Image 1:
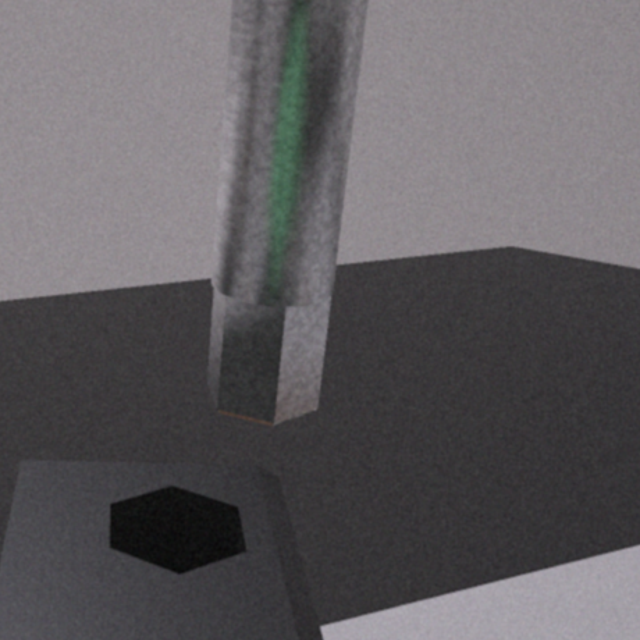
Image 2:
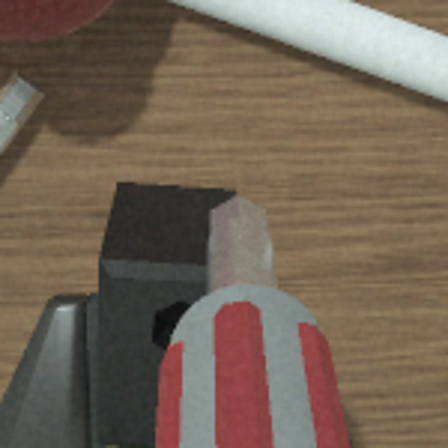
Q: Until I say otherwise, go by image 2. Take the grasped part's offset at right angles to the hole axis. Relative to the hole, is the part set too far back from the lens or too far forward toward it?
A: Too far forward toward the lens, 17 mm.
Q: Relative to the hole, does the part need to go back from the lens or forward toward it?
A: Back from the lens, 17 mm.
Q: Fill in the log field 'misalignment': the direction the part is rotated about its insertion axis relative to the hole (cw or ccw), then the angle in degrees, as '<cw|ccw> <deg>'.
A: ccw 5
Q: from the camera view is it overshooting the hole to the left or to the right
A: to the right
